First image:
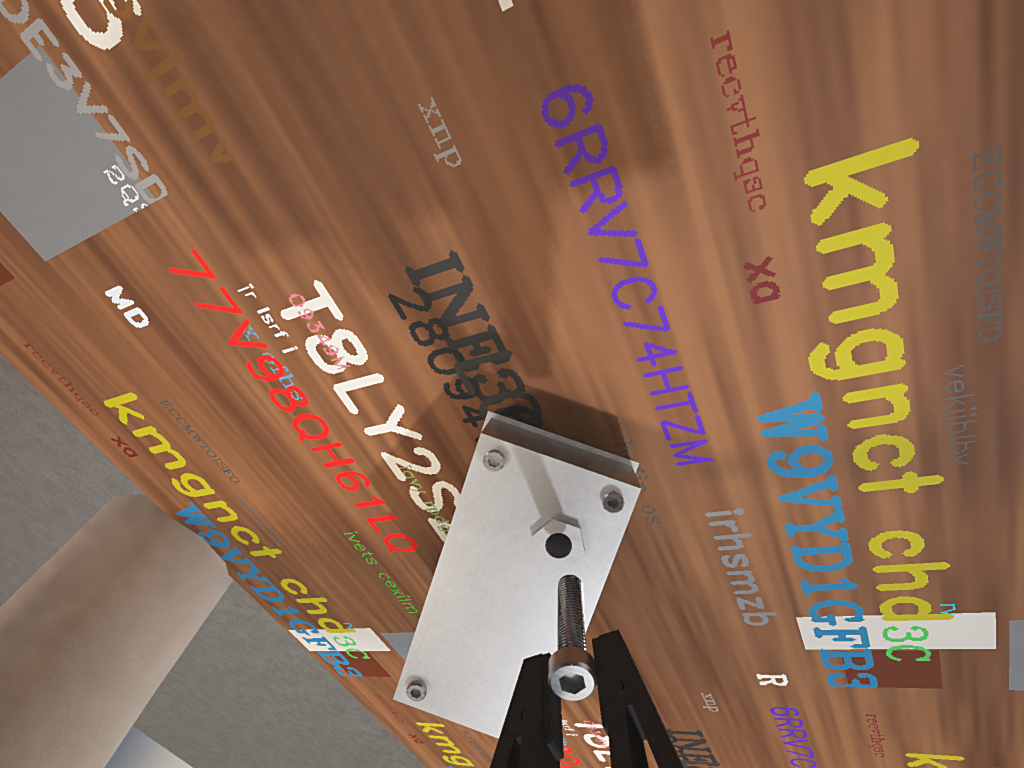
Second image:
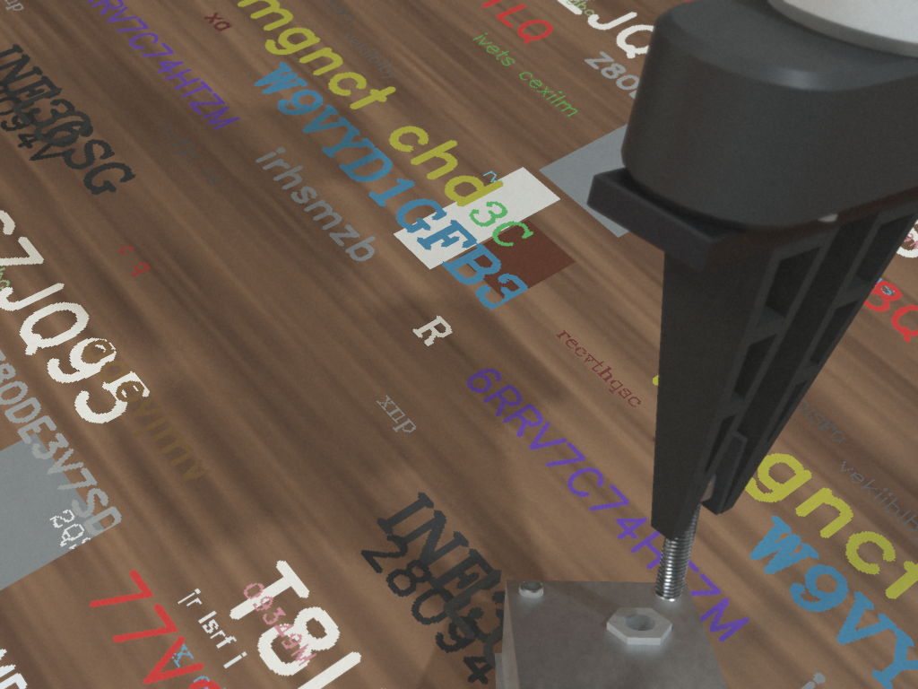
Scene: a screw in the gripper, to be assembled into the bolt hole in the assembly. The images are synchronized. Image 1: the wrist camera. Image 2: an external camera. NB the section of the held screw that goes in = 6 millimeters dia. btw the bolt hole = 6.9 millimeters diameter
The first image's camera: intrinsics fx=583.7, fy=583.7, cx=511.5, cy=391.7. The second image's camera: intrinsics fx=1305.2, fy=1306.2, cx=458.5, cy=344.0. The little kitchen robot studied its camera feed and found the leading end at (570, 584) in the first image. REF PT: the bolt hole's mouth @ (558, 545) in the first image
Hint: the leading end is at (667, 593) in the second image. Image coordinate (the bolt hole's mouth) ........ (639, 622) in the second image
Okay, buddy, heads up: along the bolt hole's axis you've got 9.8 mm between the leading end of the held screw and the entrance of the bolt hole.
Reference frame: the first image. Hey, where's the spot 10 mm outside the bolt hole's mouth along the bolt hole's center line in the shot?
(557, 562)
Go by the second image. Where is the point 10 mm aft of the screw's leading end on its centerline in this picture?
(675, 555)
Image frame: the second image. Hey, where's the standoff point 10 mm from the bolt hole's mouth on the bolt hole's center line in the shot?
(643, 582)
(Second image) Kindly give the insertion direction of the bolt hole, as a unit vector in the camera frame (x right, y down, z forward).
[-0.04, 0.94, 0.33]
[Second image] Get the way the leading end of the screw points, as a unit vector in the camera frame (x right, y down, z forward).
[-0.10, 0.89, 0.45]
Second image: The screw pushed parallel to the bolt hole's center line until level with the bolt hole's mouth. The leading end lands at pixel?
(663, 633)
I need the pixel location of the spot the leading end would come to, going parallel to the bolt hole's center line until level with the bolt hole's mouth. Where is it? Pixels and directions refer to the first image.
(570, 566)
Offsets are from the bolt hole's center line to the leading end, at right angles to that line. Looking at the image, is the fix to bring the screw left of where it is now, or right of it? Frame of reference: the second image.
The fix is to bring it left.
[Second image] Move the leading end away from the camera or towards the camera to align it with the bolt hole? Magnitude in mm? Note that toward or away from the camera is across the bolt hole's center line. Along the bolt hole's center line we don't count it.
away, 3.1 mm
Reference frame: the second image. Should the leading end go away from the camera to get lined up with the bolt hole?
yes
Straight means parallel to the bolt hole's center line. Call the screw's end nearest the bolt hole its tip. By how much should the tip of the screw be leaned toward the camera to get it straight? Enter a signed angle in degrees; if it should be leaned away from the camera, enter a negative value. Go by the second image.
7°
